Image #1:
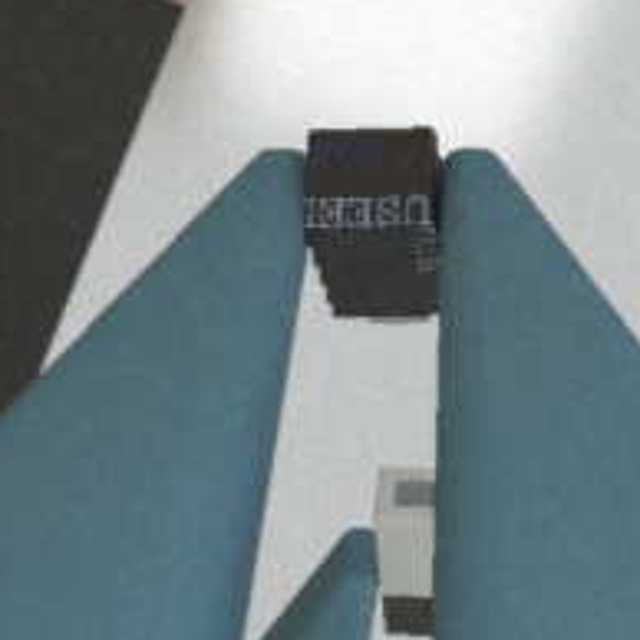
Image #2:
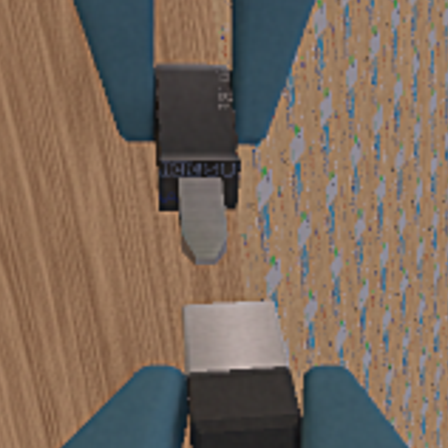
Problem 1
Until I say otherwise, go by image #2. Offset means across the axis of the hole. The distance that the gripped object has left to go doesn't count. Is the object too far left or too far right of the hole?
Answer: left
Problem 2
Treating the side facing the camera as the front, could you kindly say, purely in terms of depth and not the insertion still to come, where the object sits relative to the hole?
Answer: Behind it
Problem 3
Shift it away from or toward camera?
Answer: Toward
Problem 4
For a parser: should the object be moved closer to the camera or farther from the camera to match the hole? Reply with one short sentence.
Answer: It should be moved closer to the camera.
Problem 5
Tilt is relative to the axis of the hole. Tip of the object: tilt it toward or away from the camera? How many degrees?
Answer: Toward, 22°
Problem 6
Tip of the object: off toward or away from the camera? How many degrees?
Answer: Away, 22°
